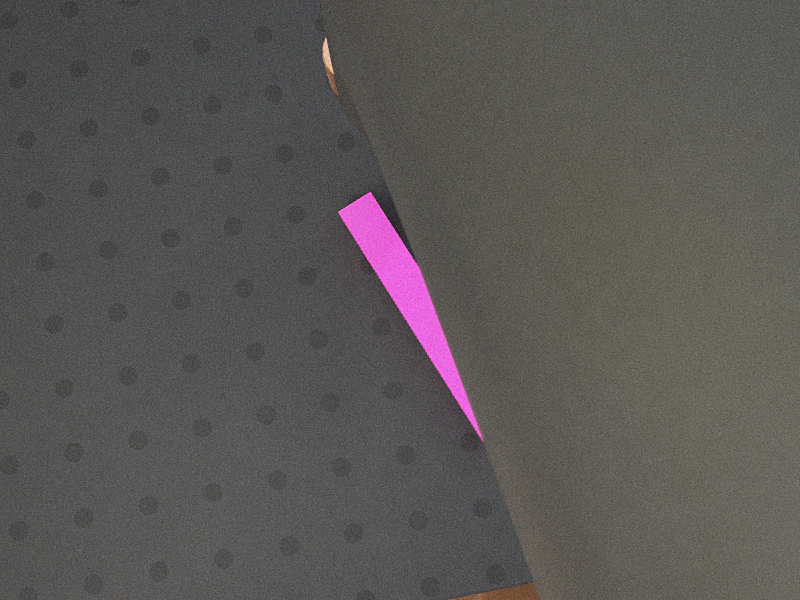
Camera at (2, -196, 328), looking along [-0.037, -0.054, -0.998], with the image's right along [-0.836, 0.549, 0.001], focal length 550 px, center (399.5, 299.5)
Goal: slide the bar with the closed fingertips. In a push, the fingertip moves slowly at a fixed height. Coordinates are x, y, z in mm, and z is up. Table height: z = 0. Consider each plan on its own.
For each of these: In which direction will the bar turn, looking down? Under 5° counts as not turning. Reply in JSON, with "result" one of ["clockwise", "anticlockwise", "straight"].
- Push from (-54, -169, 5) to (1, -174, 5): {"result": "clockwise"}
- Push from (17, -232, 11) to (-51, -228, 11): {"result": "clockwise"}
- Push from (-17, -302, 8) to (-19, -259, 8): {"result": "straight"}
